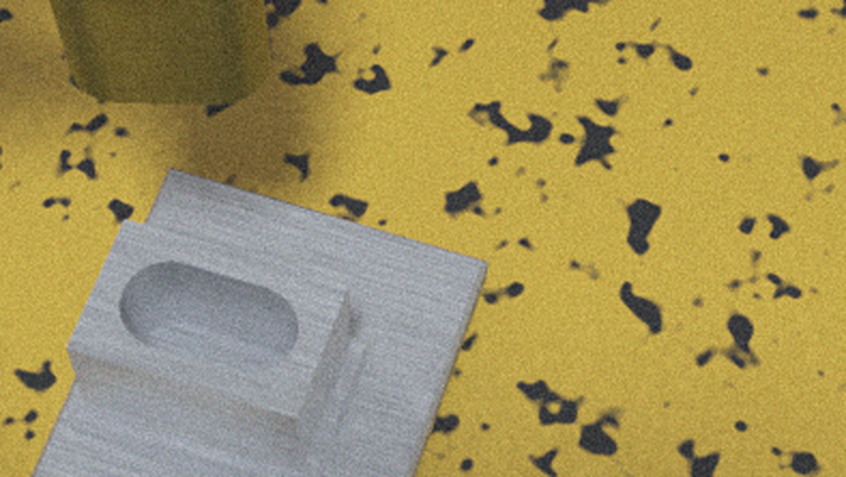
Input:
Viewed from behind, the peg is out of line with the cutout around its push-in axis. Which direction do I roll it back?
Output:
Clockwise
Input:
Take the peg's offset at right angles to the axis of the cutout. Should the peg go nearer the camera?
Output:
Yes
